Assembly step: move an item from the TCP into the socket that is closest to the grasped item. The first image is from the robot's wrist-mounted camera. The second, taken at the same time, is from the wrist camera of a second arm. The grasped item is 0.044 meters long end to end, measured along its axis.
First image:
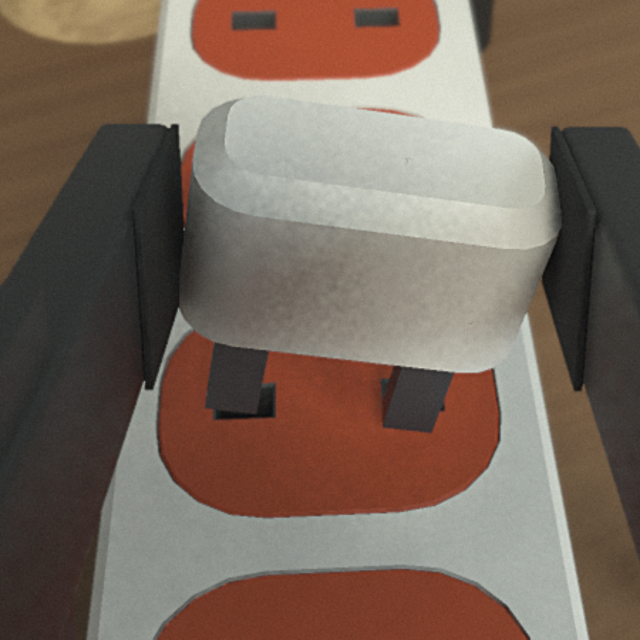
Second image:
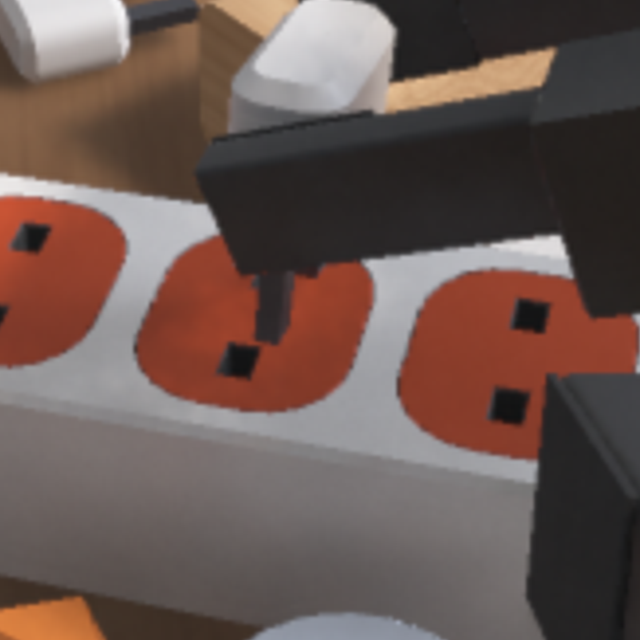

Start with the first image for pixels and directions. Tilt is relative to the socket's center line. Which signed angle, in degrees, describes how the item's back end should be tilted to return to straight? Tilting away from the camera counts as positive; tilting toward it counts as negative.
+2°
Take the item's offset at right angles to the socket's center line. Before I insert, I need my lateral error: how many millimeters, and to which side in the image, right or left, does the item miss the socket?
1.2 mm, left
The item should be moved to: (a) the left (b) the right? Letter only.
b
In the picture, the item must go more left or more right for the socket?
More right
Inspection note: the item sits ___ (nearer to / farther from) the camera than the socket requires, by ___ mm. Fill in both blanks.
Nearer to, 6.1 mm
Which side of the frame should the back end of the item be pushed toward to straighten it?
Left
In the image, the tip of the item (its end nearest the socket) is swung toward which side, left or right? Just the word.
left
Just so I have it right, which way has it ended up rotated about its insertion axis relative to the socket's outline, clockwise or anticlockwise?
Clockwise
